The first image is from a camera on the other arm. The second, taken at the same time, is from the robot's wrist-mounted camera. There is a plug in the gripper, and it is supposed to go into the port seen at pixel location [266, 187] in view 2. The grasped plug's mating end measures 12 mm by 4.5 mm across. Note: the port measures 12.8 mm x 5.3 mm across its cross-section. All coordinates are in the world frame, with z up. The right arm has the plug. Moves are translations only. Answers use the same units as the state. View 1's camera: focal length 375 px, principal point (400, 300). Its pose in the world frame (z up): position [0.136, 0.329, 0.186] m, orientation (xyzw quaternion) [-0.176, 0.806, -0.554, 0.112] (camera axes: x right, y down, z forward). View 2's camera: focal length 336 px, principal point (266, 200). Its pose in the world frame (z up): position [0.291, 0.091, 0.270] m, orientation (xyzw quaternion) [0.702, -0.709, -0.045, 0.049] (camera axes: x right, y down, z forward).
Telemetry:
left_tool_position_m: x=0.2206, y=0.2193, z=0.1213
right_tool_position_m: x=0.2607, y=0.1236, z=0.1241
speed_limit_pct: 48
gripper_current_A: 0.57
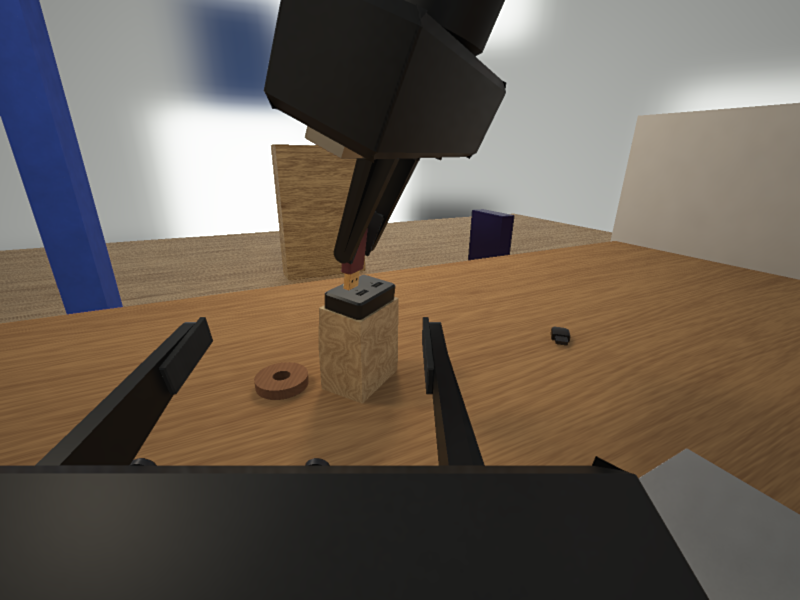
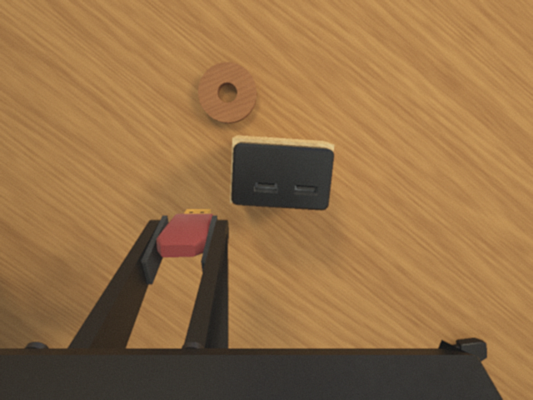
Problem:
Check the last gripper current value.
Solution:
0.57 A

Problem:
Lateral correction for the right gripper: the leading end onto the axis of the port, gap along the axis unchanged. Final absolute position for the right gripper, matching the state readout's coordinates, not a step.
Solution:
x=0.2699, y=0.0895, z=0.1253

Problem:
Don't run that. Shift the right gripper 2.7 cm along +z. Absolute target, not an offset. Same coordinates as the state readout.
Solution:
x=0.2607, y=0.1236, z=0.1511
